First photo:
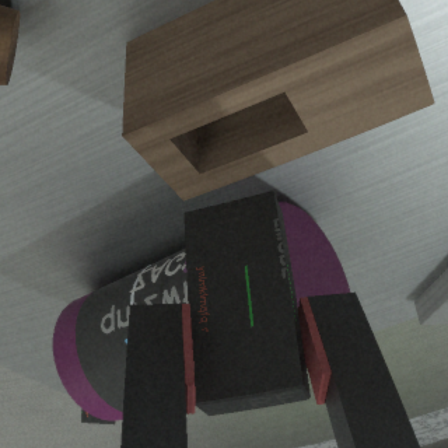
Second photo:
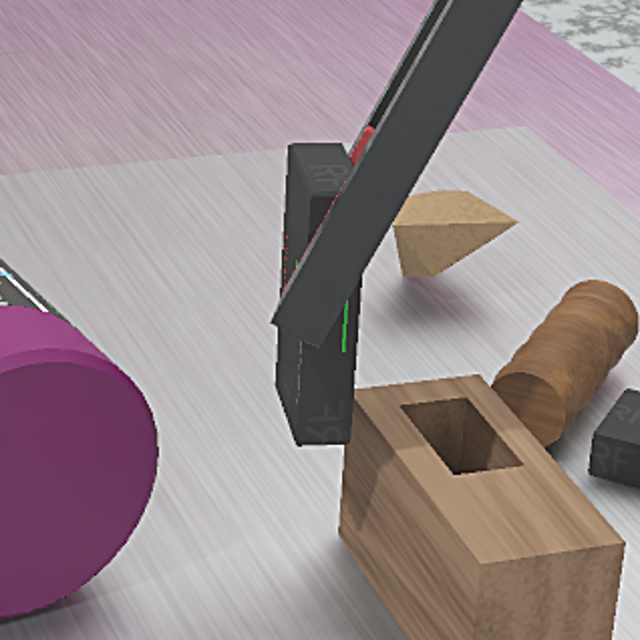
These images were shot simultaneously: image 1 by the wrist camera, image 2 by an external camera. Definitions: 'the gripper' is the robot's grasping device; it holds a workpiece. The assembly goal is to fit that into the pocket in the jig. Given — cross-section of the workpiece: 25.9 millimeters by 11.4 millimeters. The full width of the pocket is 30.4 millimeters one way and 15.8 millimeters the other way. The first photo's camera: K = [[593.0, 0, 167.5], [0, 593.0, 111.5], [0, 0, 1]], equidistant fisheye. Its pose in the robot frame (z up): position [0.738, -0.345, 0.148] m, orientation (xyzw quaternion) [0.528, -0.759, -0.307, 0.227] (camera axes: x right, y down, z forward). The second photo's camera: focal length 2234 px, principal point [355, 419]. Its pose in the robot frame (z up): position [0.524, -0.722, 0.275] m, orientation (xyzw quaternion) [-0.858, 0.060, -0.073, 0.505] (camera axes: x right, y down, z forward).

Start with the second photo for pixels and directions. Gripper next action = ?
Turn the workpiece 9° anticlockwise, as seen from its rear end. Shift the workpiece 31 mm to the right and 3 mm nearer to the camera. Then push it straight in.
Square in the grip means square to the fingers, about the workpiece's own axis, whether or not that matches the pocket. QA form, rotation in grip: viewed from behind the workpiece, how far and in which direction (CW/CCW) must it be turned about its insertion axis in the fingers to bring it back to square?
20° CW
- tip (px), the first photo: [233, 211]
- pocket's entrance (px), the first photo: [239, 135]
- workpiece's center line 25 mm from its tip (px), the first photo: [241, 289]
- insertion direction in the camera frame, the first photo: [-0.02, -0.71, 0.71]
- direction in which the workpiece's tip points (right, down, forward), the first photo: [-0.02, -0.71, 0.71]
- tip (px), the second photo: [311, 416]
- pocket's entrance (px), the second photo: [460, 434]
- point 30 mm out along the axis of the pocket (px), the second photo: [473, 305]
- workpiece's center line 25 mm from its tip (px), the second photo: [318, 309]
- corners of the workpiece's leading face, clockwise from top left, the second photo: [278, 389], [324, 387], [346, 444], [298, 446]
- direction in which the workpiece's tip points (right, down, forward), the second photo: [-0.06, 0.87, 0.48]
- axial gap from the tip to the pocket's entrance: 0 mm
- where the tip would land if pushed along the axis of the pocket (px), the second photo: [311, 417]
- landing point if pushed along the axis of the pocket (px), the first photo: [233, 210]
